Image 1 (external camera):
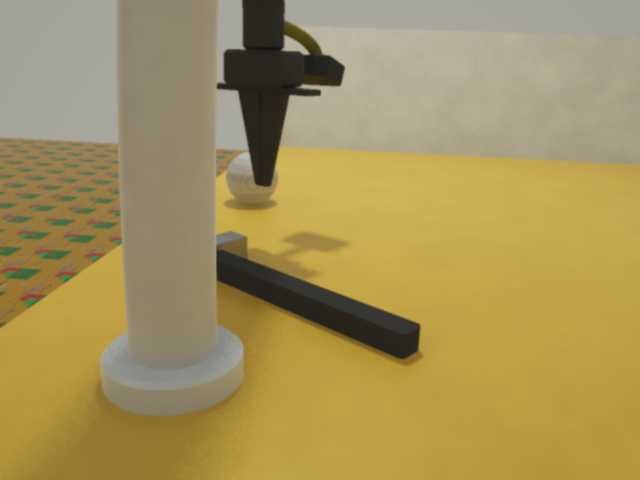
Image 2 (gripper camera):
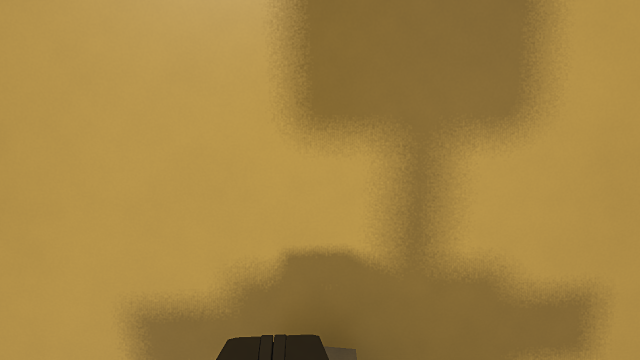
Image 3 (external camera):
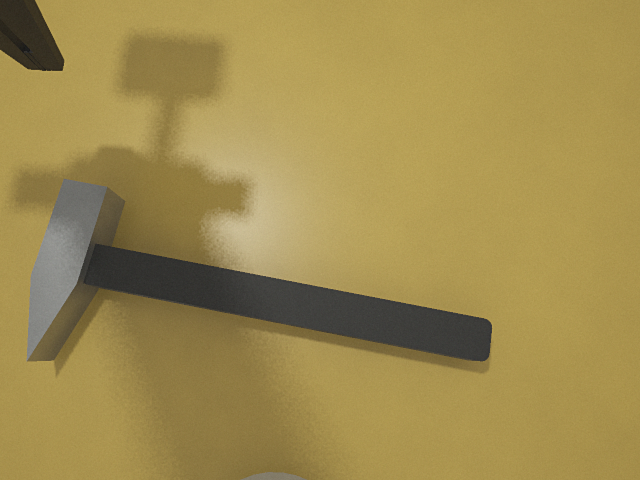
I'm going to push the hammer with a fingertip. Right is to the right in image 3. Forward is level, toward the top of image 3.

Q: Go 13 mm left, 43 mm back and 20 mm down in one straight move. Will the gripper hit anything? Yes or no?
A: No
